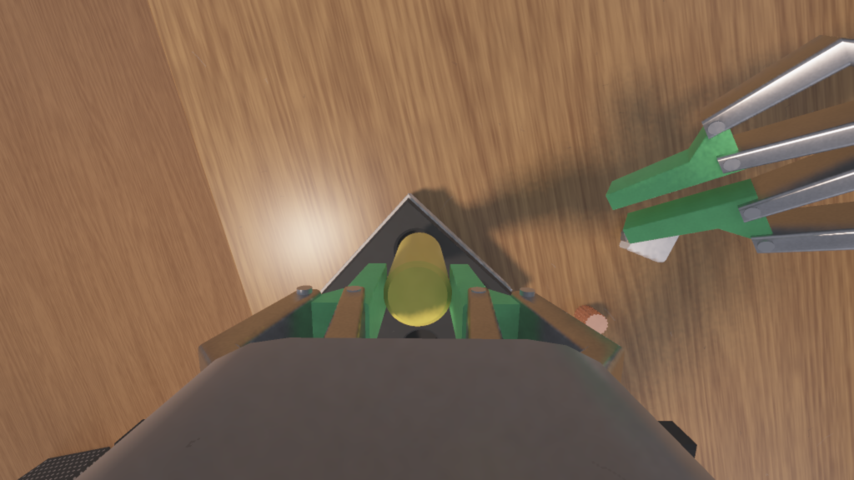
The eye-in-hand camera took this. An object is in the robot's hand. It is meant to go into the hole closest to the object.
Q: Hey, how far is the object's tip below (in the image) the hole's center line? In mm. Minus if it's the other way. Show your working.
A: Tip at (419, 253), hole at (416, 250)
Gap along the axis ≈ 23.8 mm
Pushed straight in, it lands at (418, 244)
Its miss has a component of 5.9 px toward the top of the picture
Scale that way ≈ 1.35 px/mm
Offset = 5.9 / 1.35 = 4.4 mm
Answer: -4.4
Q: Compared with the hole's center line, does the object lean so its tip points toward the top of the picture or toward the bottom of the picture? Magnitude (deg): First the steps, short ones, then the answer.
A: Tip at (419, 253)
50 mm back along its center line: (418, 276)
If it were straight, that would be at (421, 281)
The difference has a component of 4.9 px toward the top of the picture
At about 1.95 px/mm, that's 4.9 / 1.95 = 2.5 mm
Its tail end leans asin(2.5 / 50) = 3° that way, so its tip points toward the bottom of the picture
Answer: 3° down
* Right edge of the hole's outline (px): (436, 250)
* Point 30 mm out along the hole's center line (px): (417, 263)
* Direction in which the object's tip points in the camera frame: [-0.01, -0.17, 0.98]
